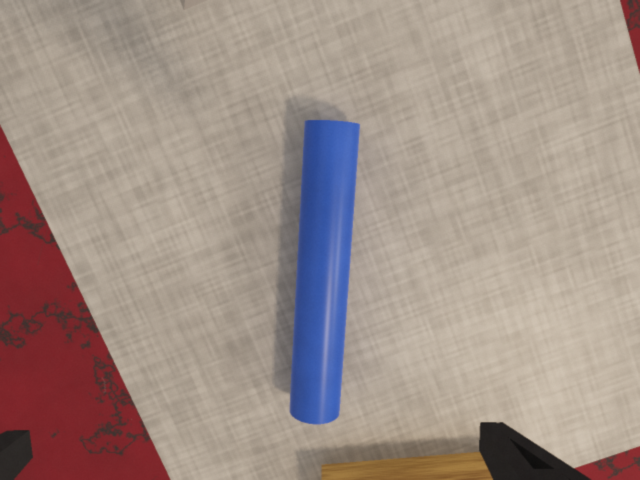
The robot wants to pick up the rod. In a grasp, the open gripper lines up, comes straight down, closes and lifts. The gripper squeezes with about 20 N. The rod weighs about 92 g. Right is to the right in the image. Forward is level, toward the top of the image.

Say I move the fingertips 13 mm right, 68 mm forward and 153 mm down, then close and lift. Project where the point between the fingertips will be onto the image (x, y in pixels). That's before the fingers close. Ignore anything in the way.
[319, 147]

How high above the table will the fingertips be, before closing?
16 mm

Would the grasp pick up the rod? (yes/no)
yes
